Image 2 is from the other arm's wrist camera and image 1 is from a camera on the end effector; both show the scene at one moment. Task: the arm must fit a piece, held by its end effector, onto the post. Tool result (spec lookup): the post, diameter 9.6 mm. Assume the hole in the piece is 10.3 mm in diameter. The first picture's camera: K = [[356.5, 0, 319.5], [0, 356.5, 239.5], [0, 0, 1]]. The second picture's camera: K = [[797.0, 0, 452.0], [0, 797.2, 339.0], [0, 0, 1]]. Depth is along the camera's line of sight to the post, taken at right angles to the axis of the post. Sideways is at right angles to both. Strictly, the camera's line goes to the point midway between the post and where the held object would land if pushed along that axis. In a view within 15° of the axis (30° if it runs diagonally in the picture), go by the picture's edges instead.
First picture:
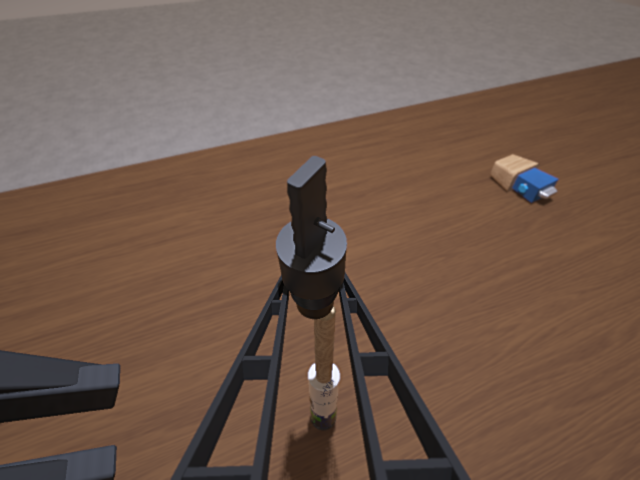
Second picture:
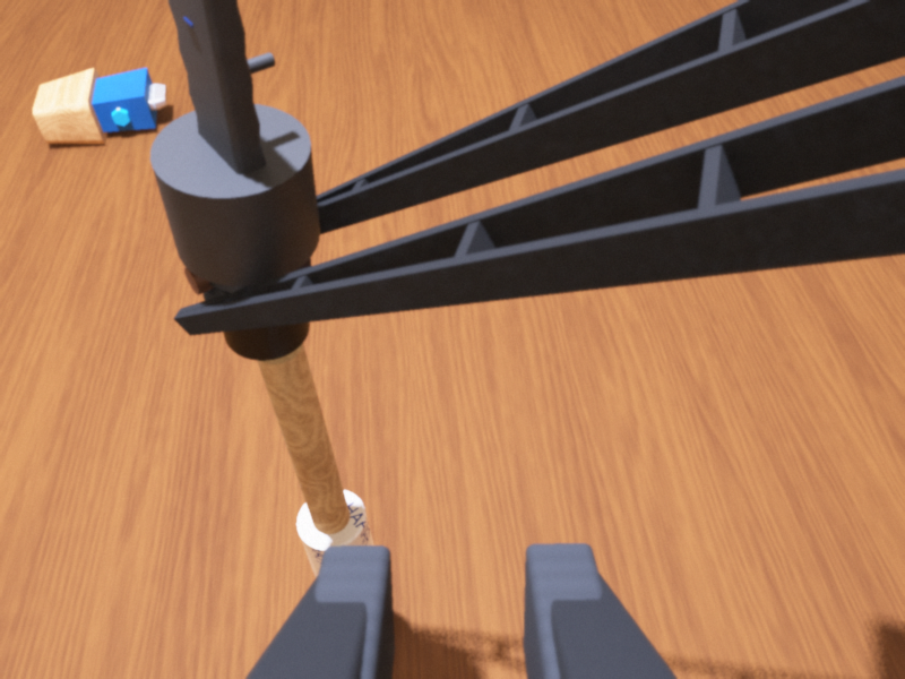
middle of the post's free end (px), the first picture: (324, 311)
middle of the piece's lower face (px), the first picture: (315, 302)
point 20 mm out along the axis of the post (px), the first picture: (325, 282)
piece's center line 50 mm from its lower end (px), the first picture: (310, 221)
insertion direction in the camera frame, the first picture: [0.00, 0.70, 0.71]
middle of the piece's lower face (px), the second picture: (267, 329)
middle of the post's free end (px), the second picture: (278, 345)
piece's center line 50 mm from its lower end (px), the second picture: (219, 84)
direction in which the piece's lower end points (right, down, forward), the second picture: [-0.05, 0.65, 0.76]
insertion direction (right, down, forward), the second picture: [0.05, 0.69, 0.73]
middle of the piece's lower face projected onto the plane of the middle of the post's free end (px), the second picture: (277, 362)
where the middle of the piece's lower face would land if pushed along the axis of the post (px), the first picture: (315, 314)
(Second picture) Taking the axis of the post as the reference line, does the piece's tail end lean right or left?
right
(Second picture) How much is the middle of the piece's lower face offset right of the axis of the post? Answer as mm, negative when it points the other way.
-1.0
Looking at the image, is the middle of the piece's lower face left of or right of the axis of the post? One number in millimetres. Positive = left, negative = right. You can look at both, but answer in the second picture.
1.0
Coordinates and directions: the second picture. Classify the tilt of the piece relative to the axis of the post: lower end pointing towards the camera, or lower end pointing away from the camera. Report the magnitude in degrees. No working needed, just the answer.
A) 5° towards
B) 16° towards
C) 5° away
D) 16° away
C
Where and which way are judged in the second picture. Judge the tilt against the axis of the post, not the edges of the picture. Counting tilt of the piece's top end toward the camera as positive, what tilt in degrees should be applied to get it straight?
-5°
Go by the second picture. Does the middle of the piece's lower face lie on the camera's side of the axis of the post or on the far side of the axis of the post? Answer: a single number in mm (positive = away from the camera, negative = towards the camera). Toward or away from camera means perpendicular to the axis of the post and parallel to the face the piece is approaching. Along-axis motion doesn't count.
-4.3
